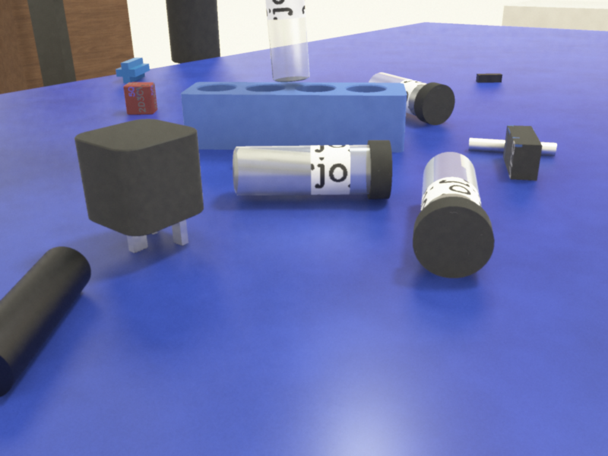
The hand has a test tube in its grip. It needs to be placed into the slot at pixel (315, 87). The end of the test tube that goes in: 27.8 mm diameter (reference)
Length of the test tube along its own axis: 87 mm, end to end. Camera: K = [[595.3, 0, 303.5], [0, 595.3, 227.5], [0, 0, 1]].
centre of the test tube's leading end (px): (291, 79)
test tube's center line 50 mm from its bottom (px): (285, 7)
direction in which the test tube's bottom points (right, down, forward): [0.07, 0.92, 0.39]
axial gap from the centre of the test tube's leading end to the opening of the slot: 5.3 mm
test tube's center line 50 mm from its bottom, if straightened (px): (289, 7)
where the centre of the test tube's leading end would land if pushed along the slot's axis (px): (291, 86)
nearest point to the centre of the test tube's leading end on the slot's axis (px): (315, 80)

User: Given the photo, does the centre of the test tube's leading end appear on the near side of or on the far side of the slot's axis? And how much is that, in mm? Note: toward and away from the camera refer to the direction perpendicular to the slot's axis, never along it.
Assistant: Hard to tell from this view: probably between 0.0 mm and 16.0 mm to the far side. I'd look again from closer, or from another side.

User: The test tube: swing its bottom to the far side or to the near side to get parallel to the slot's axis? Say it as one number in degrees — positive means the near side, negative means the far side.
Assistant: -1

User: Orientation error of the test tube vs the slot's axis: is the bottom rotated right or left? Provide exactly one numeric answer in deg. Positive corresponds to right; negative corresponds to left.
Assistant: 3

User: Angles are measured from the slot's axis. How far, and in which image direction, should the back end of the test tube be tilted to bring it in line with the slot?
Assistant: 3° to the right
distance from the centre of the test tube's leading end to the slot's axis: 19.3 mm
